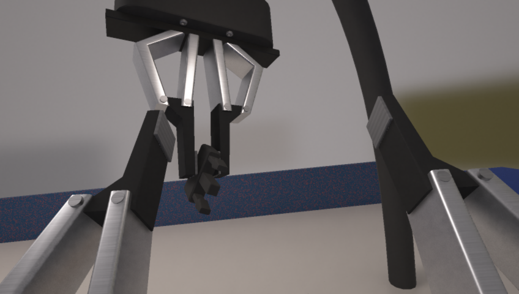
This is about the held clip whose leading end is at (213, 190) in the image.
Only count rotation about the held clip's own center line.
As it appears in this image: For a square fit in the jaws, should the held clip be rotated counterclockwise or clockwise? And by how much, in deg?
17 degrees counterclockwise
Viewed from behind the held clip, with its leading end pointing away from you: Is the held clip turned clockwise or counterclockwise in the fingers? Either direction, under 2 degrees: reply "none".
Counterclockwise
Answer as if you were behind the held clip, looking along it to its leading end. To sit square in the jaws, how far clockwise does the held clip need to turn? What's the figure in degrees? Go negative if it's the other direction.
17
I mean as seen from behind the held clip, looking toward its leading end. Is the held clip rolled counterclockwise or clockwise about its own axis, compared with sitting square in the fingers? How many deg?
17 degrees counterclockwise
